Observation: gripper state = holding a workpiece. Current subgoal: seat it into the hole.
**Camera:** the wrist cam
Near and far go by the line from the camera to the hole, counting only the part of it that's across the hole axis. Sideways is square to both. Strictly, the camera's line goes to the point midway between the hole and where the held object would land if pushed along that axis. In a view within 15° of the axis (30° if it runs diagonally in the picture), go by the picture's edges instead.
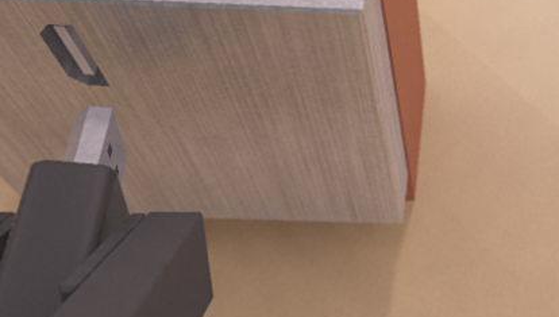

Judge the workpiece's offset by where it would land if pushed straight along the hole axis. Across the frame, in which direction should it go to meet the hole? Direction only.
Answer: left

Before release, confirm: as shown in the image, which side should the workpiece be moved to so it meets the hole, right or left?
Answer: Left

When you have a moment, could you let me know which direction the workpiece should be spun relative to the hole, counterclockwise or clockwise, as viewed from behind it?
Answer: Counterclockwise

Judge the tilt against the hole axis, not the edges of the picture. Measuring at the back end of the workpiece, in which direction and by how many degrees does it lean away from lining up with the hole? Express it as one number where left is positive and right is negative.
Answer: -2°

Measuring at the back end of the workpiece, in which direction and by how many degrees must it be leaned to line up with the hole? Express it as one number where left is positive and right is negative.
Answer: +2°

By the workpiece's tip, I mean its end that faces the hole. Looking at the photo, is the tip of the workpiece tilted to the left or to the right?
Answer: To the left.

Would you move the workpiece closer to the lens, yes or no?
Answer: Yes
